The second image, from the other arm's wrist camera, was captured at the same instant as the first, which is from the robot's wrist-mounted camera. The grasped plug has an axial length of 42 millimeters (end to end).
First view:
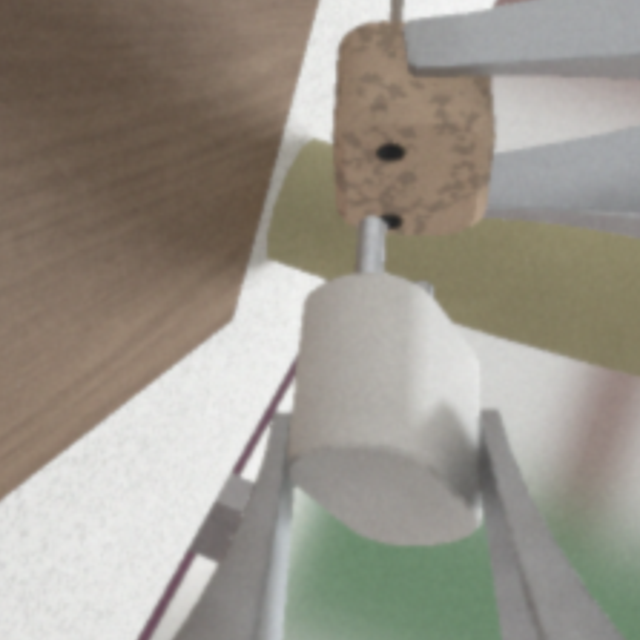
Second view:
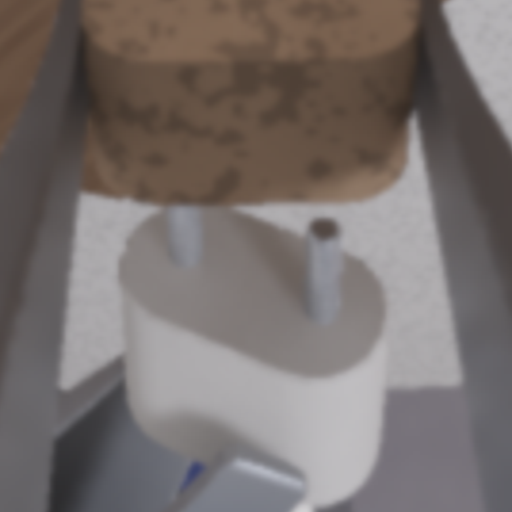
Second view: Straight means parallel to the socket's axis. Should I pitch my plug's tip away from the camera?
Yes.

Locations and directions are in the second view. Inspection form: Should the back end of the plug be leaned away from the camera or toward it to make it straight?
The back end should be leaned 2° toward the camera.

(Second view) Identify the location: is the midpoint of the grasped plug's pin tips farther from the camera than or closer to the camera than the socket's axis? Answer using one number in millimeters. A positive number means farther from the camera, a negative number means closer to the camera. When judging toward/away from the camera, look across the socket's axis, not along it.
-1

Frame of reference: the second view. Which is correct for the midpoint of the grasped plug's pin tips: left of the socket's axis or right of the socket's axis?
Left

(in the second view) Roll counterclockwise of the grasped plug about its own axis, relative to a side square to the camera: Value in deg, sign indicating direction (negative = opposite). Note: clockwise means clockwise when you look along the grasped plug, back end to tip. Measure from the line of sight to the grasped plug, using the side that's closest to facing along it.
24

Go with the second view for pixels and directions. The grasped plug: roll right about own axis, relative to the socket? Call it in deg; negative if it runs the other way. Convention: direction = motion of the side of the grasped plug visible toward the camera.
-26

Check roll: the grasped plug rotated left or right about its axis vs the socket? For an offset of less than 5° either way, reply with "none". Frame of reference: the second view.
Left

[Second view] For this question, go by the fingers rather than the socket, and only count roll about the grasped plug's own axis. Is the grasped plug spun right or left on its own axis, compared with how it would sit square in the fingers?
Left
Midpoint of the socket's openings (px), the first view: [390, 188]
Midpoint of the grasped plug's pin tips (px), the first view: [397, 255]
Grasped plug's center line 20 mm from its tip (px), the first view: [392, 361]
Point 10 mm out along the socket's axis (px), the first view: [389, 234]
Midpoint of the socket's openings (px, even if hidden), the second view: [263, 98]
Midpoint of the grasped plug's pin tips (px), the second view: [252, 201]
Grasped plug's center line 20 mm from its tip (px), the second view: [251, 306]
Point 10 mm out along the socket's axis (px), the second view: [263, 160]
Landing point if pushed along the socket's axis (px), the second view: [251, 107]
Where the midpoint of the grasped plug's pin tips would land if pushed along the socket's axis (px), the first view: [397, 183]
